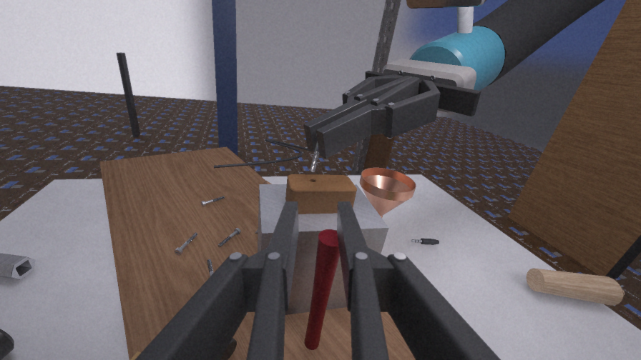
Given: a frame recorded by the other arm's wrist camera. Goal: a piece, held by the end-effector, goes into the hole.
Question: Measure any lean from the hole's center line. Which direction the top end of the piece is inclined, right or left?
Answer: It is inclined to the right.
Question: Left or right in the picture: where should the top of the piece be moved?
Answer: Left
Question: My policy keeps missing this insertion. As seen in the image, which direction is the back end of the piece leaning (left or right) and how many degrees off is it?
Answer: Right, 6 degrees
